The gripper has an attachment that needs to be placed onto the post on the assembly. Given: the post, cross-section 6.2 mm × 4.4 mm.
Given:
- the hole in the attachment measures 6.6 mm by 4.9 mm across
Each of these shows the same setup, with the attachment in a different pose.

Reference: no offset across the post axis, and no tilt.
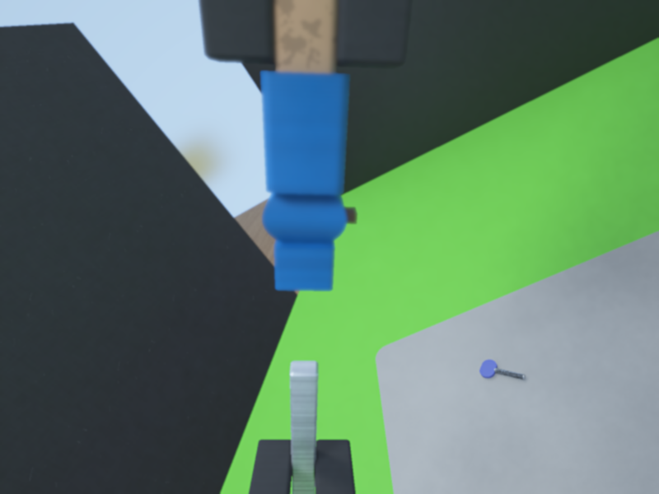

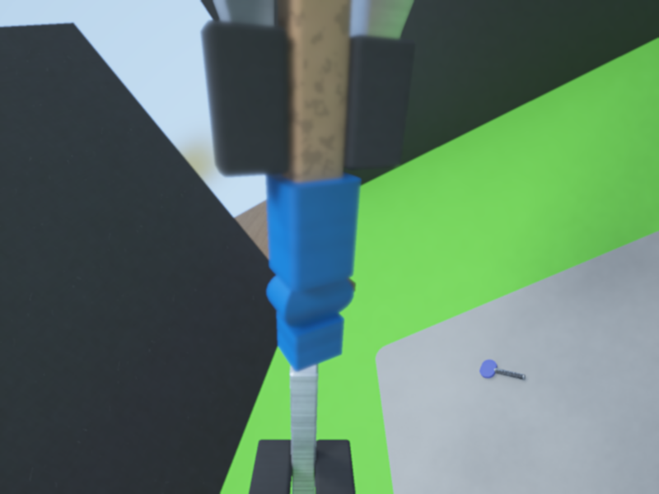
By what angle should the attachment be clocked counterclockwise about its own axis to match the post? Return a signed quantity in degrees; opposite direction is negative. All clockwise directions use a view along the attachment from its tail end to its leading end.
-29
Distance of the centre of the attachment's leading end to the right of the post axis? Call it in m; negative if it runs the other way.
0.001
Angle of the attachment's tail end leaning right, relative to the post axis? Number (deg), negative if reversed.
0
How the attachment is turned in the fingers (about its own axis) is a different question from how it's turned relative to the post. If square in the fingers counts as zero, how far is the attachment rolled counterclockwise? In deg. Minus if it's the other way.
8
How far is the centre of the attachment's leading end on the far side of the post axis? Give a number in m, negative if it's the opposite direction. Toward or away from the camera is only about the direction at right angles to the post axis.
-0.004
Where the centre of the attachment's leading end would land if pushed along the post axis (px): (309, 380)
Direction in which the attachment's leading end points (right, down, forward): [-0.03, 0.90, 0.44]

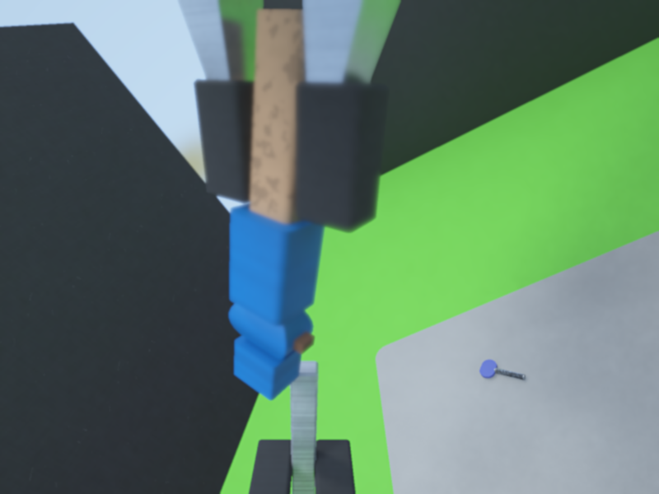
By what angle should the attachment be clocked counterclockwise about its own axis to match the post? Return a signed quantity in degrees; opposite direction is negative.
36
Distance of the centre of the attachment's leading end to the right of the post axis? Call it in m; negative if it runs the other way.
-0.008
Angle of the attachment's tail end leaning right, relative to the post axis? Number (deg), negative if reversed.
6
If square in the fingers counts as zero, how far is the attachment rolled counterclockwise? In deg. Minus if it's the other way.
0
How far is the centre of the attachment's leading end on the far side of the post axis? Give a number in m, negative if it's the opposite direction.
-0.004
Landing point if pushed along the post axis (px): (267, 384)
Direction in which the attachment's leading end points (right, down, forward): [-0.13, 0.89, 0.43]

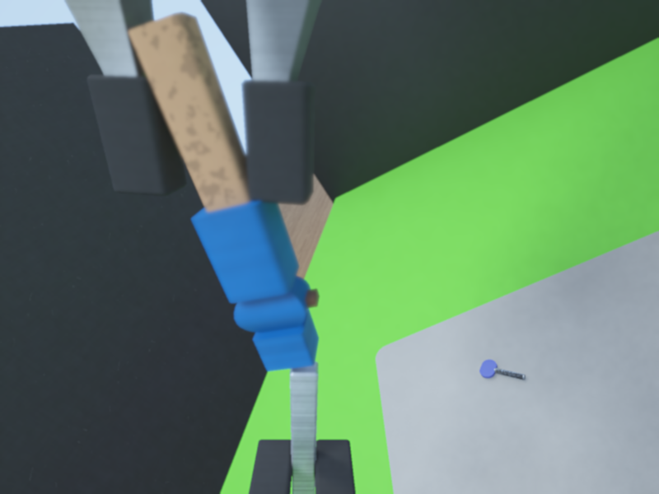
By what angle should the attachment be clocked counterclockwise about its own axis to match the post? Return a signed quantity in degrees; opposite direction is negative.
7
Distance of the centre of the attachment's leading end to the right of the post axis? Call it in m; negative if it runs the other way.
-0.002
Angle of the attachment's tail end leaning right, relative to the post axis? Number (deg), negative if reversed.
-17
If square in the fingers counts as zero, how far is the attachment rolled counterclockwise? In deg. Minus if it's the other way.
1
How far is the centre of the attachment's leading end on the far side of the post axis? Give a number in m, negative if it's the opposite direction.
0.000
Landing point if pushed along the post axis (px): (294, 368)
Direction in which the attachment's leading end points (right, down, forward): [0.26, 0.87, 0.42]

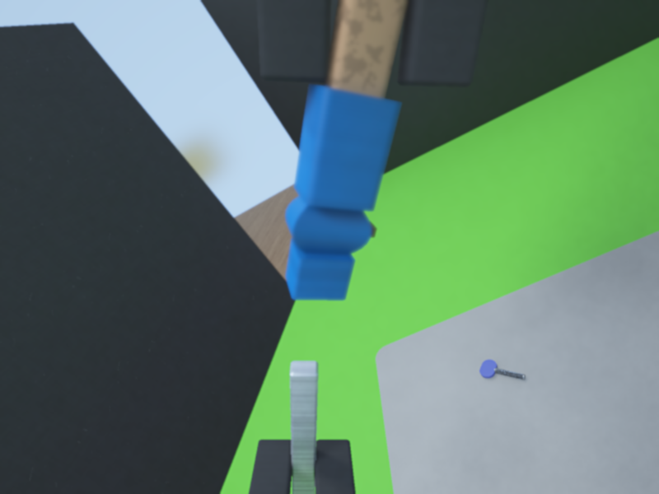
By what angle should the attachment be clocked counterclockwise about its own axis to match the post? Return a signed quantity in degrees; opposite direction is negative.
-14
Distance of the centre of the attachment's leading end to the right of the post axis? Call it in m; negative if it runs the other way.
0.002
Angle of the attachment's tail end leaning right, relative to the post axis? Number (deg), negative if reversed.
9
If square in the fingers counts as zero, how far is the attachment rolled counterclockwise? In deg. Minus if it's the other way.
14
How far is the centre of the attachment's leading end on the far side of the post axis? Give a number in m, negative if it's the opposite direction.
0.000
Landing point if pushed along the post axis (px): (312, 367)
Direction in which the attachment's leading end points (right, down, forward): [-0.18, 0.89, 0.42]

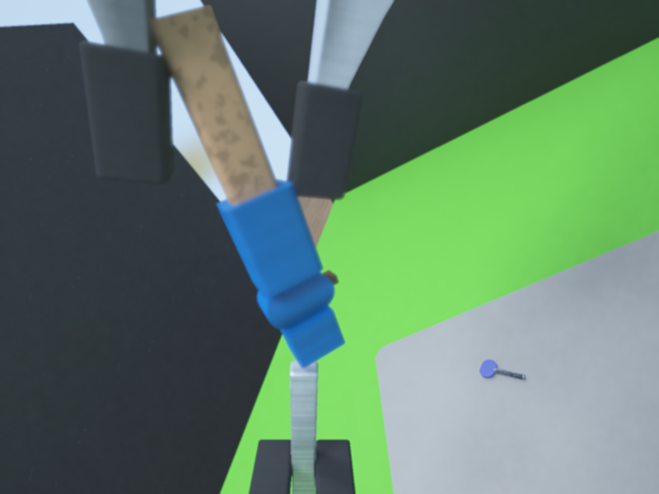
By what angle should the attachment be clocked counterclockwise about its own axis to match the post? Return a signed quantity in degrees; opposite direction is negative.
-25
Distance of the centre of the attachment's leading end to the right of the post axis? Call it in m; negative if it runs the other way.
0.003
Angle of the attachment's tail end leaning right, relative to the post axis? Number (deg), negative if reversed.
-19
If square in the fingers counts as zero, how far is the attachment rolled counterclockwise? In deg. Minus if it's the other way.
11
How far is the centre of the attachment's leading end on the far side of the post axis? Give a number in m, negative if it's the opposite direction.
0.000
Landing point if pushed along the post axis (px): (316, 366)
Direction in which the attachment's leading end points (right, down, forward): [0.30, 0.86, 0.42]

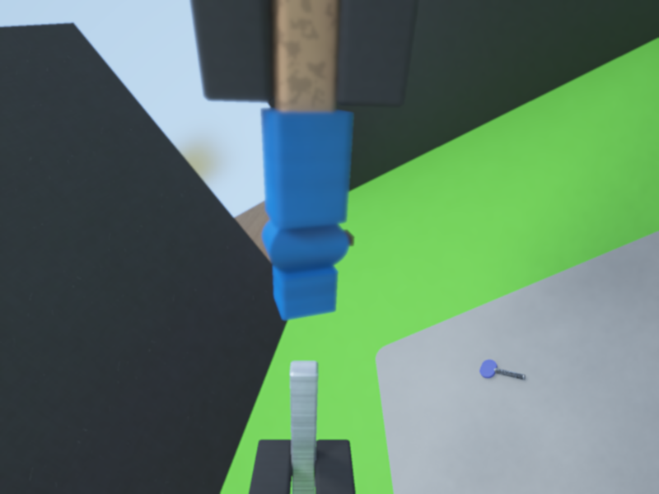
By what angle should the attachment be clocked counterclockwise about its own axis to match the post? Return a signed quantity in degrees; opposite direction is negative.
-17
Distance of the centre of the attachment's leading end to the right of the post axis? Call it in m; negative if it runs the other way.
0.000
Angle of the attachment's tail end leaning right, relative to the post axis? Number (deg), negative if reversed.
0
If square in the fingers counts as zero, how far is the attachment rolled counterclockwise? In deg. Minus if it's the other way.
17
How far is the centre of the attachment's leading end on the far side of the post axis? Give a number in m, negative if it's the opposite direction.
-0.001
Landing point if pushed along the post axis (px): (303, 370)
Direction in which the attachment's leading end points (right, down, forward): [-0.03, 0.90, 0.44]
